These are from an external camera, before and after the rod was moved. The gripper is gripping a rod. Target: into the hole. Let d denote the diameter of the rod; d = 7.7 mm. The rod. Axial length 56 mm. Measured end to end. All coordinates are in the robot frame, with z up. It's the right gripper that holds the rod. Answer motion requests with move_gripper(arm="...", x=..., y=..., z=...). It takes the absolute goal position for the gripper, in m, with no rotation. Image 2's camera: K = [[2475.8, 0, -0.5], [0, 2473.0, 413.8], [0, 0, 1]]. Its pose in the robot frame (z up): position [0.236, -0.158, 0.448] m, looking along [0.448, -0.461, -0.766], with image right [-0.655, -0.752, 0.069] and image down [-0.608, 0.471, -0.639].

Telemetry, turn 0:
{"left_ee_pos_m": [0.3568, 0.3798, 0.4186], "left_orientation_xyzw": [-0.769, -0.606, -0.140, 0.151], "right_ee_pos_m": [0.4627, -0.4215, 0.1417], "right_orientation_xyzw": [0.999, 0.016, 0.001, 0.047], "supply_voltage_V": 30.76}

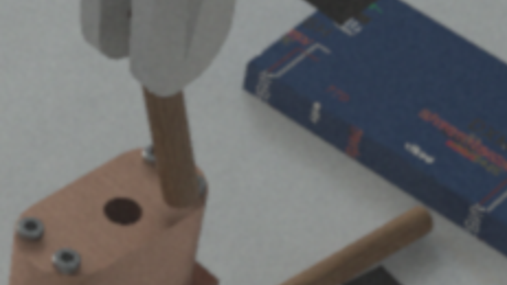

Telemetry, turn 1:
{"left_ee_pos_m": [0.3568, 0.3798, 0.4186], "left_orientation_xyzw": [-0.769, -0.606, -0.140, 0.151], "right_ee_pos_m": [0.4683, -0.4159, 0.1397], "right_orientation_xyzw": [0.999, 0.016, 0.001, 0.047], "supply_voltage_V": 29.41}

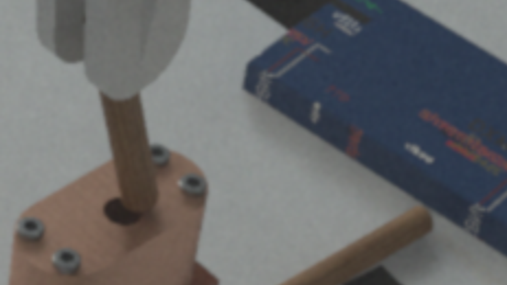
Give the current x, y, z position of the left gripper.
[0.3568, 0.3798, 0.4186]
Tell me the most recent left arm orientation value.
[-0.769, -0.606, -0.140, 0.151]
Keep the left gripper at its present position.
move_gripper(arm="left", x=0.3568, y=0.3798, z=0.4186)
